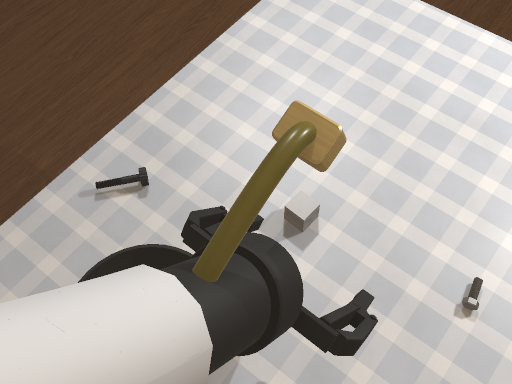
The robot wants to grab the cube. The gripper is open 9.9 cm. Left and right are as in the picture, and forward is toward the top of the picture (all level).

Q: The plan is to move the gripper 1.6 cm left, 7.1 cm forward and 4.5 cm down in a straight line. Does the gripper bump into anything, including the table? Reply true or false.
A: false
